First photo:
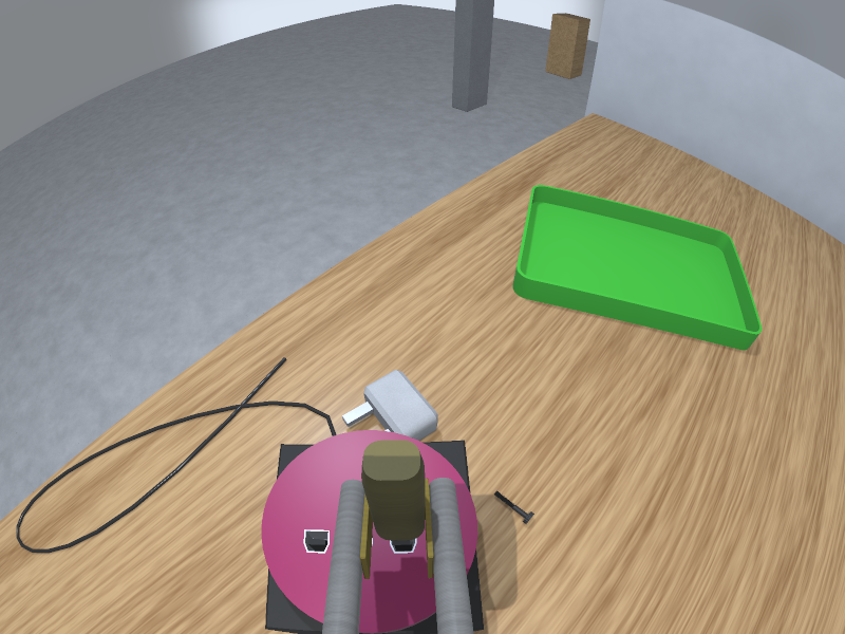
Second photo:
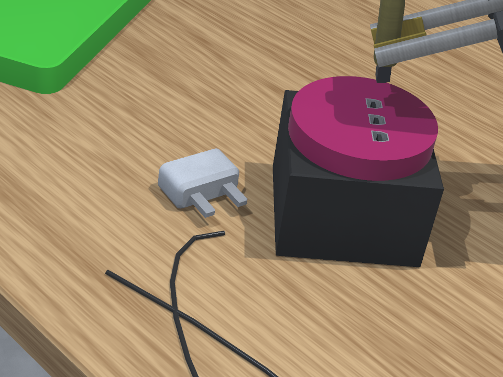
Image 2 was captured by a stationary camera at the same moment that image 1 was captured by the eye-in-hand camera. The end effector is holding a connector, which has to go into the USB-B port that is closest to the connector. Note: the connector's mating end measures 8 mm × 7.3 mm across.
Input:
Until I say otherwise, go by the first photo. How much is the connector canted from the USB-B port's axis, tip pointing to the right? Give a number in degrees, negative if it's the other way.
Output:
0

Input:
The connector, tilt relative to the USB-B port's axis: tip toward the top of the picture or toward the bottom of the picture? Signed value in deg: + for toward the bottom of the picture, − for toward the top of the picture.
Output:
+5

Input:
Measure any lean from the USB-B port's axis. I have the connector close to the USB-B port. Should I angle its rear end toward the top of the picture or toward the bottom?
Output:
Bottom

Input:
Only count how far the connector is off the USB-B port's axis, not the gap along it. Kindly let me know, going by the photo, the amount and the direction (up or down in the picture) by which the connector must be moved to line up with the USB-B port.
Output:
Up, 1.5 mm
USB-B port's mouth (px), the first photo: [403, 541]
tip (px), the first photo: [401, 534]
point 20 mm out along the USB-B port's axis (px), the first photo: [401, 527]
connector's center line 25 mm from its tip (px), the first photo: [397, 506]
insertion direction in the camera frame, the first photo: [0.00, 0.67, 0.74]
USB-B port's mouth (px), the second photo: [374, 103]
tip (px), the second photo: [382, 79]
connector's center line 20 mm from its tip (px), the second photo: [386, 47]
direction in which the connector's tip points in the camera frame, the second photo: [-0.03, 0.78, 0.62]
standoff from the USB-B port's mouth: 1.63 cm
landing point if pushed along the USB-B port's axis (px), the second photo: [376, 104]
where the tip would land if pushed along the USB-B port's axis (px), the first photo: [403, 545]
